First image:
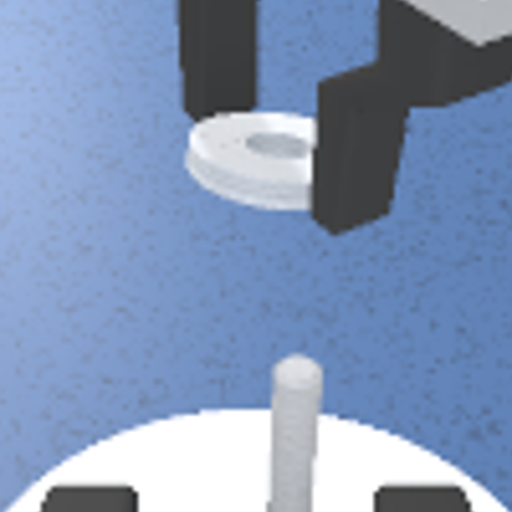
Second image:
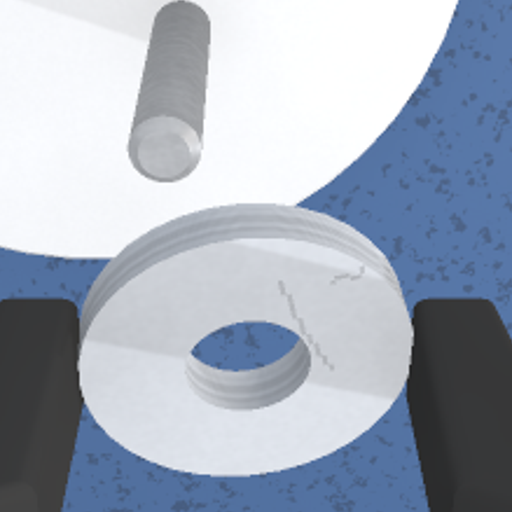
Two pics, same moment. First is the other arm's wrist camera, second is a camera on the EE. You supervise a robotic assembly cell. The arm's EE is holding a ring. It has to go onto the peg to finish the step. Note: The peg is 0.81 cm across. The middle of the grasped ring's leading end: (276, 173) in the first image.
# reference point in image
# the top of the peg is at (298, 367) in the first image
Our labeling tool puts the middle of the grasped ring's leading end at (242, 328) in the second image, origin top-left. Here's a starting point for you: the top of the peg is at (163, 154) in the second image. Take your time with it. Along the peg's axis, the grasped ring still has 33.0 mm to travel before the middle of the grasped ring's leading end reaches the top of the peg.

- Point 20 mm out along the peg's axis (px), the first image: (305, 270)
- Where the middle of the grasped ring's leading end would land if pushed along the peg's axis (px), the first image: (269, 338)
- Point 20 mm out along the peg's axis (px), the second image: (150, 248)
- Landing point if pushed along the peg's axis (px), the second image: (243, 155)
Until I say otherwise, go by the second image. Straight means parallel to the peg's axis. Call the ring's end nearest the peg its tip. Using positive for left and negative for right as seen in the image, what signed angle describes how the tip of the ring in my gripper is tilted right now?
7°
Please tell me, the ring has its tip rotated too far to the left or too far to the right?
Too far to the left.
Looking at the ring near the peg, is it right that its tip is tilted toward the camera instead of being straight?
Yes
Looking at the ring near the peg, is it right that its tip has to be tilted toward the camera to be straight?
No
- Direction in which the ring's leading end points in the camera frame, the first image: [-0.11, 0.85, 0.52]
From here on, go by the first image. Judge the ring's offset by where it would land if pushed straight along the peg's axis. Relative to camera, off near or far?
Far
